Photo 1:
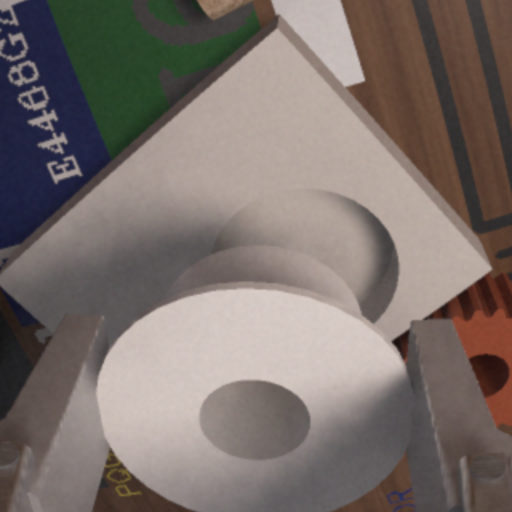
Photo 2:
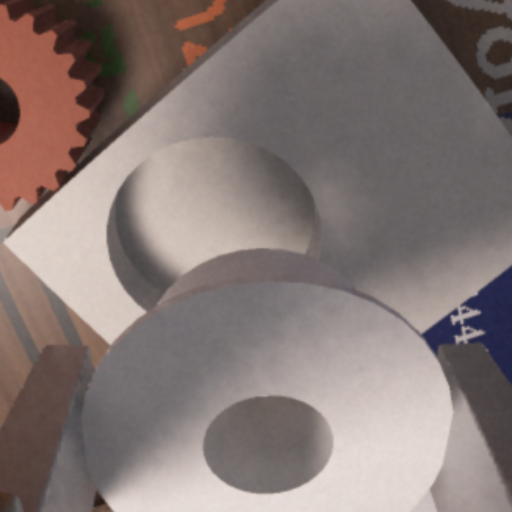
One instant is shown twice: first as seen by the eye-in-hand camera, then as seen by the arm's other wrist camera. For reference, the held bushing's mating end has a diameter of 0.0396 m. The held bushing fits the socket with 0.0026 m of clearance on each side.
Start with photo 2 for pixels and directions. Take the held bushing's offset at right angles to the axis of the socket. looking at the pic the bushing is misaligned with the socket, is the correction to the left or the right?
to the left
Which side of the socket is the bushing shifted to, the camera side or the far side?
The far side, 7 mm.
